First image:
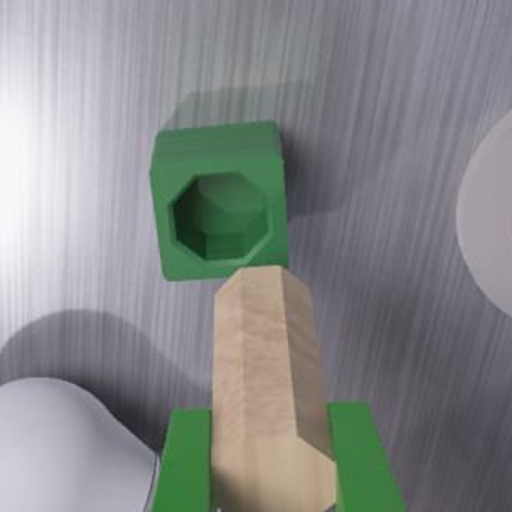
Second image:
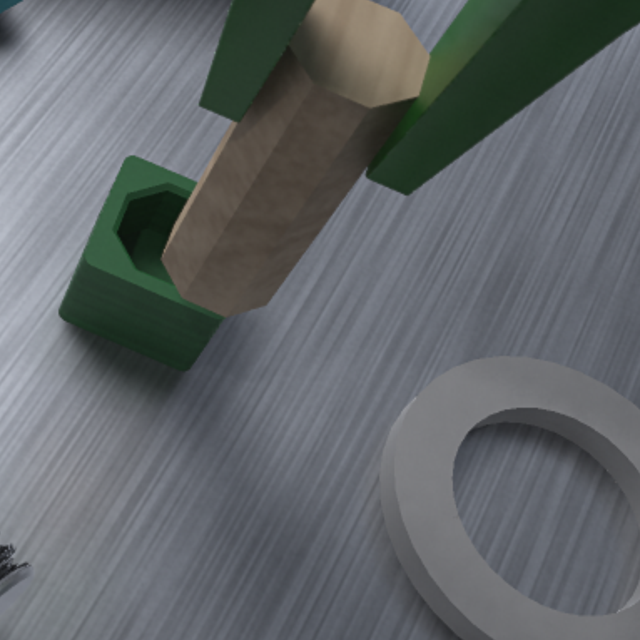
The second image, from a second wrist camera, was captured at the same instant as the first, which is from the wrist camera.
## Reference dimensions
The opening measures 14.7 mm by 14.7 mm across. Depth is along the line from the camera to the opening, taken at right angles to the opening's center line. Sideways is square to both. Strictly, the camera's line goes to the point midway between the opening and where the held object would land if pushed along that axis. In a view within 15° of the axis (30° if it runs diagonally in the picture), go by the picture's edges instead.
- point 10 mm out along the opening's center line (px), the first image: (220, 249)

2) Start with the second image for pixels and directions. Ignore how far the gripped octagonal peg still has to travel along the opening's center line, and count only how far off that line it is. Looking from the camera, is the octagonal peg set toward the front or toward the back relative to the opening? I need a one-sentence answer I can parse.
It is set toward the front.

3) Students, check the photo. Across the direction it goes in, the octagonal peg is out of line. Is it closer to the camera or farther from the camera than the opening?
Closer
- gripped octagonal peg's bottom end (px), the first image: (262, 307)
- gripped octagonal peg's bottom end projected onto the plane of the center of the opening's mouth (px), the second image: (192, 307)
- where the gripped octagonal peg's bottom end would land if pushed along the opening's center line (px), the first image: (260, 274)
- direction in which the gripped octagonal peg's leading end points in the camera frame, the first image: [0.06, -0.52, 0.85]
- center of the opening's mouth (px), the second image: (174, 234)
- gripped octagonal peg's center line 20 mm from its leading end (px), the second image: (279, 170)
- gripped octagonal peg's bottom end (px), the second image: (219, 264)
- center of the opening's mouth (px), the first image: (220, 220)

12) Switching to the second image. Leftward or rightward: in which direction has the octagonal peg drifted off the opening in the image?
Rightward

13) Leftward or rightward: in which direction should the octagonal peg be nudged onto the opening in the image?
Leftward
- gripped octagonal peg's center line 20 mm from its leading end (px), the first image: (267, 383)
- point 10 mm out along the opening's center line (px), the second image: (198, 192)
